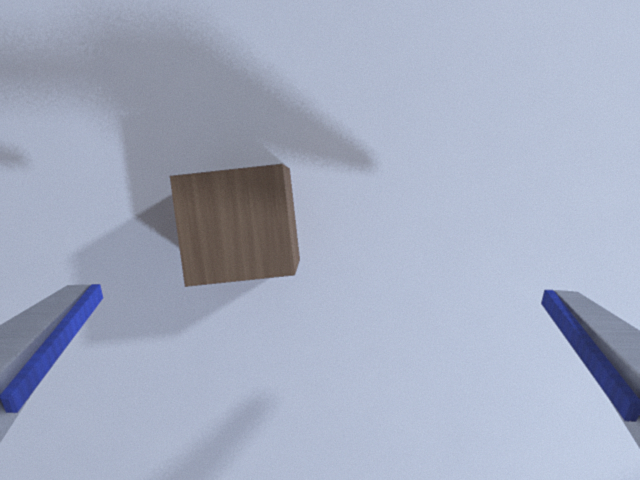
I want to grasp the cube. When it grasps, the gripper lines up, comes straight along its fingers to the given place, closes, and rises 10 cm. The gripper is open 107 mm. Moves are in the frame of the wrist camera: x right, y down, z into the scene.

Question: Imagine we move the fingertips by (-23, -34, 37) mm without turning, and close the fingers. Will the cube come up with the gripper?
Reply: Yes
